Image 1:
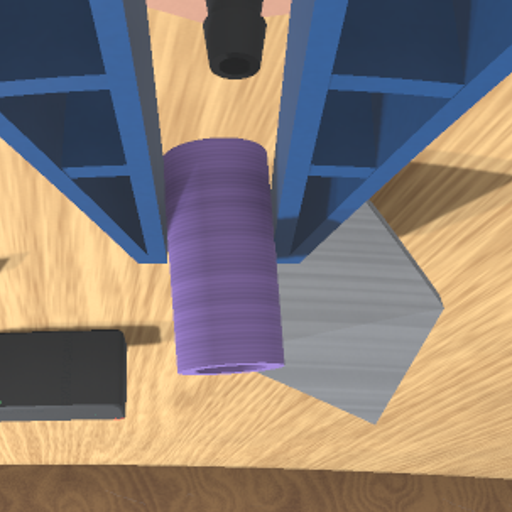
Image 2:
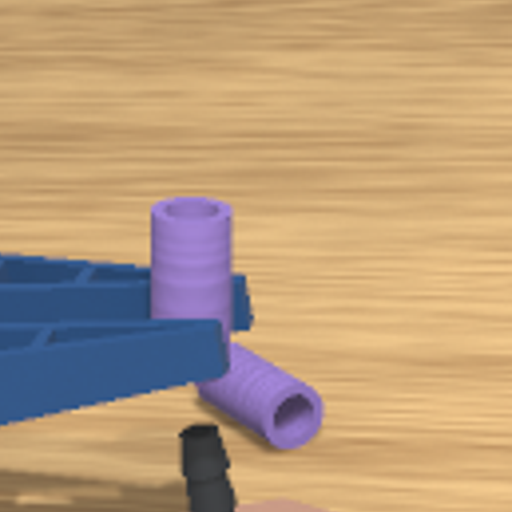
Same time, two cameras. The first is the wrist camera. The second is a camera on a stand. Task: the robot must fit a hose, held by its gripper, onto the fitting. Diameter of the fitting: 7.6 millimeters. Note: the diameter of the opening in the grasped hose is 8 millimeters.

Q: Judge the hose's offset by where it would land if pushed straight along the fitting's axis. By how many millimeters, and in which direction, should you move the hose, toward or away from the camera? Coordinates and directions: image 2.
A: 2.7 mm away from the camera
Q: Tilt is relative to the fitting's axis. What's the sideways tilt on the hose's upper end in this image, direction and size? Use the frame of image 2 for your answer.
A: Right, 10°
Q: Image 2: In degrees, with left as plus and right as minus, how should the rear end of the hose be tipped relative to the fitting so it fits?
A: +10°
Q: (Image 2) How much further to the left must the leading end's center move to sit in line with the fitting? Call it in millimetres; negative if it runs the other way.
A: +0.4
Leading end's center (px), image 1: (214, 154)
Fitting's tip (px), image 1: (235, 66)
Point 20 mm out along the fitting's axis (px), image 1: (236, 215)
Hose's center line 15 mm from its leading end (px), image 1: (224, 280)
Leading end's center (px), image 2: (190, 369)
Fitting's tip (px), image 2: (198, 431)
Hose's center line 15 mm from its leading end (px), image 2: (191, 275)
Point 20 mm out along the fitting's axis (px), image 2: (176, 312)
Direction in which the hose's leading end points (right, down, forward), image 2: [-0.03, 0.94, 0.34]
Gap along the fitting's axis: 11.6 mm
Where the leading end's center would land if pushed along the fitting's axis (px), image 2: (203, 438)
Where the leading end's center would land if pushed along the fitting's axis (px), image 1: (214, 72)
